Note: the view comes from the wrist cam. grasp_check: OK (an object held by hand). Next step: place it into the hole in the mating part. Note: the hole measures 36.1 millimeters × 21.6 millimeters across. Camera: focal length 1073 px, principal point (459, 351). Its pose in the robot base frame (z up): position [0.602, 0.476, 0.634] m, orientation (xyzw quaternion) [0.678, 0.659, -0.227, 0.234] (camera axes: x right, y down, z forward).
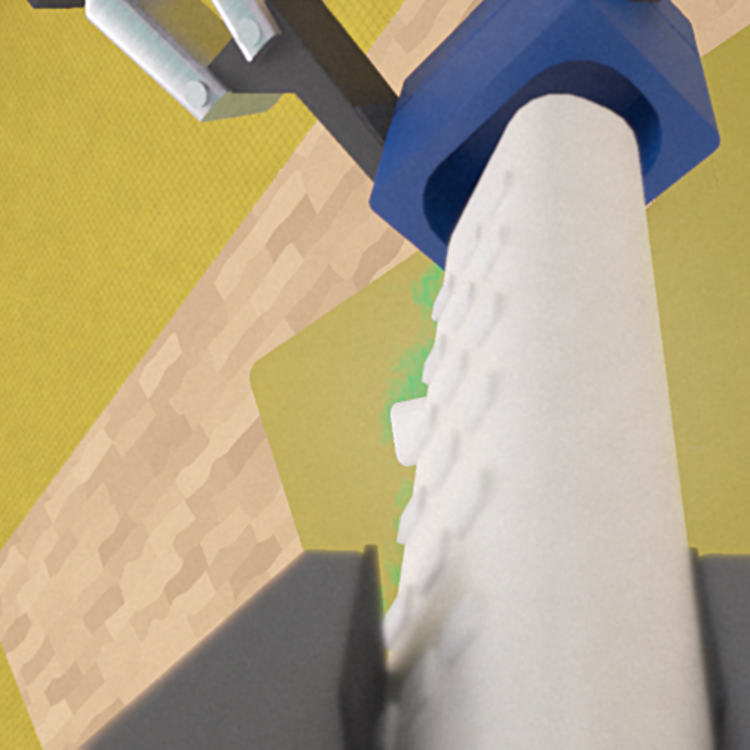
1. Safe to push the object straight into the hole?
Not yet. Turn the object 20° clockwise, as seen from its rear end. Then slide it straight in.
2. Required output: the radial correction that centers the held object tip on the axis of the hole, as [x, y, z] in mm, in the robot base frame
[0.8, -0.7, -0.3]
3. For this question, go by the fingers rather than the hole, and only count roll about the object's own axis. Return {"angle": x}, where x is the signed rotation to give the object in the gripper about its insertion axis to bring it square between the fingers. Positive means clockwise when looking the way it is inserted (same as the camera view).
{"angle": -26}
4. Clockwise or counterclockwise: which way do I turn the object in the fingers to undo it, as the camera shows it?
counterclockwise
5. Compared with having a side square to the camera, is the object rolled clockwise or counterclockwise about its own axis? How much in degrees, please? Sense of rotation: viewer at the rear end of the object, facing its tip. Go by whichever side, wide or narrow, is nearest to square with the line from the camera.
25° clockwise
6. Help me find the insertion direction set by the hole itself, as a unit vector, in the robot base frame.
[-0.61, -0.41, -0.68]
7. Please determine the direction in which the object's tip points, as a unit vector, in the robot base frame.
[-0.61, -0.41, -0.67]
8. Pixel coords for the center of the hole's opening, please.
(538, 173)
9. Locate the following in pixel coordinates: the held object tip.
(539, 203)
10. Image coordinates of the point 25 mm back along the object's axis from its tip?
(536, 315)
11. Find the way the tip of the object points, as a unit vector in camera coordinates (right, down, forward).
[0.07, -0.62, 0.79]
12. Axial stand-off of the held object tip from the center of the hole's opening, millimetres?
10.2 mm
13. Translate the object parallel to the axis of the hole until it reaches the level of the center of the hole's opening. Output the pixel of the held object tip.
(541, 166)
